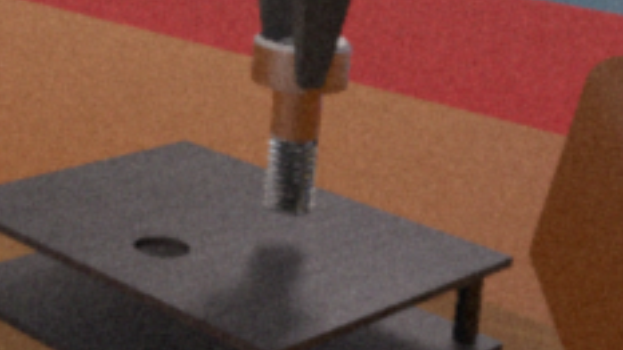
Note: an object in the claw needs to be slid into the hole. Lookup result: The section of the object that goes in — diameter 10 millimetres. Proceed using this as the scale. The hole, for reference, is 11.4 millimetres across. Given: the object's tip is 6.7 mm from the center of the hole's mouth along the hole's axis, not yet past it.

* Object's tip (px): (288, 207)
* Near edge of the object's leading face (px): (288, 215)
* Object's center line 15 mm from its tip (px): (294, 136)
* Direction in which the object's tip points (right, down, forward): [-0.05, 0.98, 0.18]
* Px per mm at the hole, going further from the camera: 1.9
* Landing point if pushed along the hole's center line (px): (285, 239)
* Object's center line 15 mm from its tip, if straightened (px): (294, 136)
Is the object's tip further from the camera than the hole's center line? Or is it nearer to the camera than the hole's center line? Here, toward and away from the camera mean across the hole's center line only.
Further
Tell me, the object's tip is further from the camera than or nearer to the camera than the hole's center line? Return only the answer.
Further
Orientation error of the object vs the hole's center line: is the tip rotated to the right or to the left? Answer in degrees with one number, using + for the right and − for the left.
0
